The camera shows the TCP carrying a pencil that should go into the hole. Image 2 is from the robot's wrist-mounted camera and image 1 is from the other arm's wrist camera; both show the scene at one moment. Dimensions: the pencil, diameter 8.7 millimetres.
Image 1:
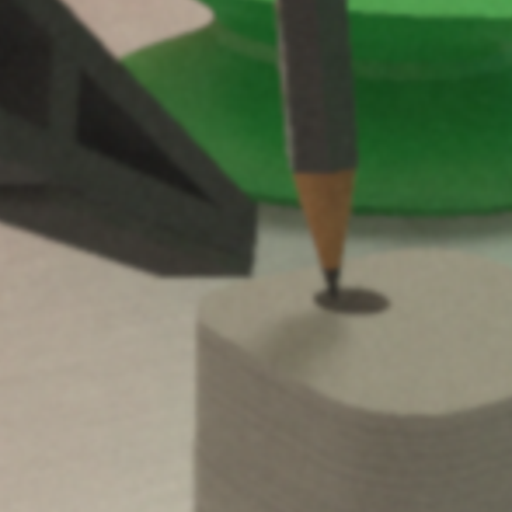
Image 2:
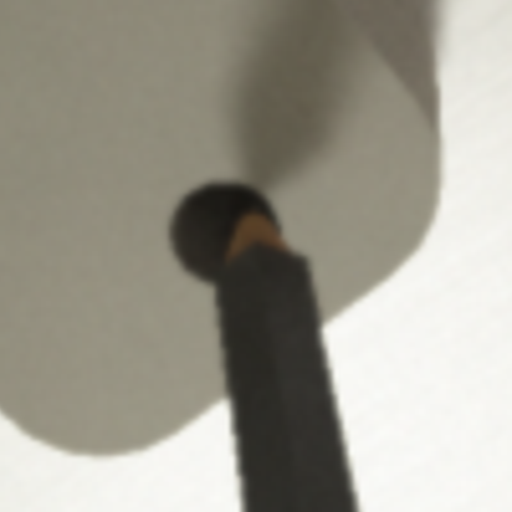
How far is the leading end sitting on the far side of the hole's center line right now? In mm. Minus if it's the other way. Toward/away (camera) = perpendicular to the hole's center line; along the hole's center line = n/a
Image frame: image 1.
-2.7

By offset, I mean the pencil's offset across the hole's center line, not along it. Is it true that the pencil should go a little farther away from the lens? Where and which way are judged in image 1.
Yes

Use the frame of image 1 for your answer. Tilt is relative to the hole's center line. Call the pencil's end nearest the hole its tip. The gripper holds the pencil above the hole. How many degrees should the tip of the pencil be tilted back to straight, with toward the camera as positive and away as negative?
-5°

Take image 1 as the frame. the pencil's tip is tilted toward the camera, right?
yes

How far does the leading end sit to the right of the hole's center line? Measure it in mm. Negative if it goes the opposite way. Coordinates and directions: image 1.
-2.2

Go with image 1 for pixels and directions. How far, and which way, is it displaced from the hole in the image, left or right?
2.2 mm left

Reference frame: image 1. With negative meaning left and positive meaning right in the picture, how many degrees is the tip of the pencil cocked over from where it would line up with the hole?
7°
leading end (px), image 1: [333, 298]
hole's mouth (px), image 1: [352, 300]
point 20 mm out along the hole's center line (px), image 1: [362, 136]
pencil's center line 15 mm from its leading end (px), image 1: [324, 171]
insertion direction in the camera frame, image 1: [-0.09, 0.86, 0.50]
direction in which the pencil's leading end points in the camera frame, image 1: [0.04, 0.91, 0.42]
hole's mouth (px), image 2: [225, 234]
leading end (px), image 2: [251, 209]
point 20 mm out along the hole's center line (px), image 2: [206, 320]
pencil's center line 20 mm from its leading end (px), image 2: [268, 316]
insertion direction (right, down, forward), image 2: [0.08, -0.24, 0.97]
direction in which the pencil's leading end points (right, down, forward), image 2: [-0.05, -0.33, 0.94]
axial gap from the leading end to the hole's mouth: 1.2 mm
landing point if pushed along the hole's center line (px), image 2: [252, 204]
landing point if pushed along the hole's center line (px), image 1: [333, 307]
